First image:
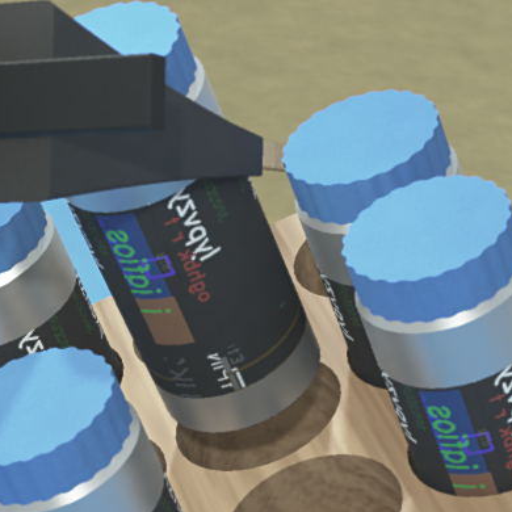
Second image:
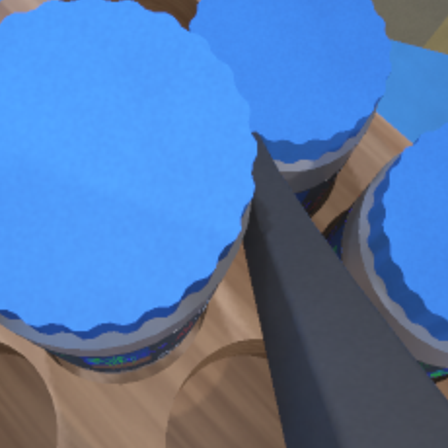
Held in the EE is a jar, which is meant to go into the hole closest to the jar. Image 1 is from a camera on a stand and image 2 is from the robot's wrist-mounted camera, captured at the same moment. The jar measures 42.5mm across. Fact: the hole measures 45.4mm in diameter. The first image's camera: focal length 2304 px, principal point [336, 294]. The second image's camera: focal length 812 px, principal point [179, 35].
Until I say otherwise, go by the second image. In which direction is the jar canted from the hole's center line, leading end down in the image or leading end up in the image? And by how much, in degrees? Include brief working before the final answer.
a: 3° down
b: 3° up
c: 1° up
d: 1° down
Leading end at [115, 275]
50 mm back along its center line: [106, 235]
If it were straight, that would be at [104, 223]
The difference has a component of 12.3 px down in the image
At about 5.6 px/mm, that's 12.3 / 5.6 = 2.2 mm
Its rear end leans asin(2.2 / 50) = 3° that way, so its leading end points up in the image
Answer: b
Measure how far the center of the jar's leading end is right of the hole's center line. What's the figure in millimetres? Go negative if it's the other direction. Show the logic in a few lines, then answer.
Leading end at [115, 275], hole at [117, 284]
Gap along the axis ≈ 10.9 mm
Pushed straight in, it lands at [117, 284]
Its miss has a component of 0.1 px left
Scale that way ≈ 4.07 px/mm
Offset = 0.1 / 4.07 = 0.0 mm
Answer: 0.0
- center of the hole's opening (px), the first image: [257, 411]
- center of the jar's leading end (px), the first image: [244, 380]
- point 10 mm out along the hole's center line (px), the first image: [245, 382]
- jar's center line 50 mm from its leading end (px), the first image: [177, 231]
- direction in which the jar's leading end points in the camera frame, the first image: [0.30, 0.75, 0.59]
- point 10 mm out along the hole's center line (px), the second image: [116, 276]
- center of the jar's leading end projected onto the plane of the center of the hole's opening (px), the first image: [257, 411]
